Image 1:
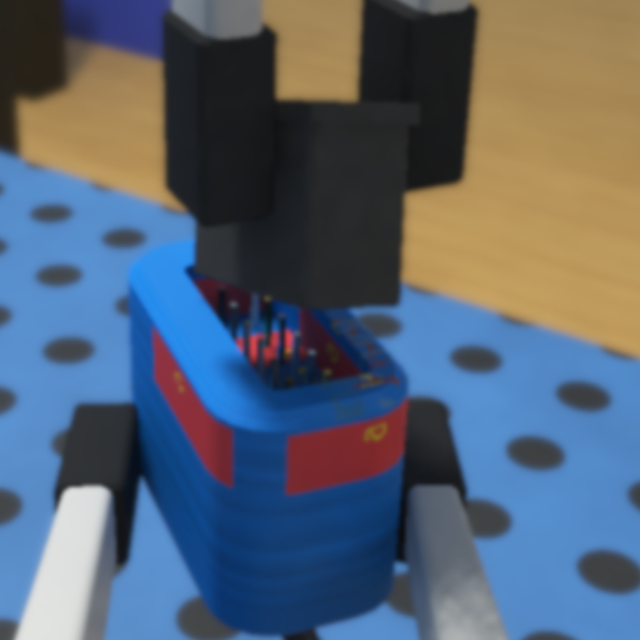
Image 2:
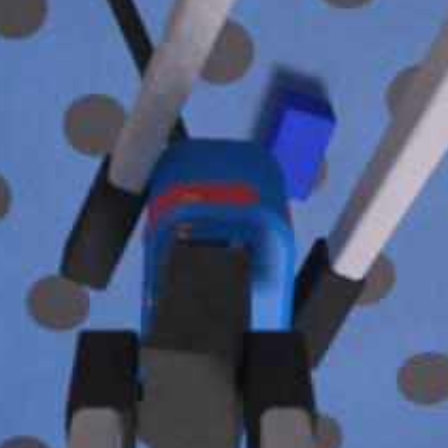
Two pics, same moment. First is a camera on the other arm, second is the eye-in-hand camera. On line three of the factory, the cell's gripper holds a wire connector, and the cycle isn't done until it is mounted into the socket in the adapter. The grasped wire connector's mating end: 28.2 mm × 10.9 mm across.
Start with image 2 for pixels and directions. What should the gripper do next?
Swing the wire connector's tail end 9.8 degrees to the right and 18.2 degrees nearer to the camera, pivoting on its leading end. Roll it 3.1 degrees clockwise, as seen from its tail end. Move the wire connector 0.7 mm to the left and 5.3 mm further from the camera. Then guide it straight in.

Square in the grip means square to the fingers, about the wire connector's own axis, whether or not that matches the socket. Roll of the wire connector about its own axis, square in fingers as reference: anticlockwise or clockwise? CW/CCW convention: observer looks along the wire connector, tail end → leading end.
Anticlockwise
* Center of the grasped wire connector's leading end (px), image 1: (289, 288)
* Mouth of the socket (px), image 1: (271, 315)
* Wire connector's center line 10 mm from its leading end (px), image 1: (293, 192)
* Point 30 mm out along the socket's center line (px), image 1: (277, 51)
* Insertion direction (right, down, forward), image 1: [-0.01, 0.90, 0.44]
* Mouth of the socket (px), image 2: (208, 330)
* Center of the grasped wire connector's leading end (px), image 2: (212, 318)
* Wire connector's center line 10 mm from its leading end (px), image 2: (201, 373)
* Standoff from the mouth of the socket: 6.1 mm
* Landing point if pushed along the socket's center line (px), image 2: (212, 297)
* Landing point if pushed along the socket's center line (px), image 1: (288, 339)

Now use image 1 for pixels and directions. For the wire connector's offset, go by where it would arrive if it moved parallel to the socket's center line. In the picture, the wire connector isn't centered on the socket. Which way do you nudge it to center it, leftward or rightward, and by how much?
Leftward, 1.8 mm

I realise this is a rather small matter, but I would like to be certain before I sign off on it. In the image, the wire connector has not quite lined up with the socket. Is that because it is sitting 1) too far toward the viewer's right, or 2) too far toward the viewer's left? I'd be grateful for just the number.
1
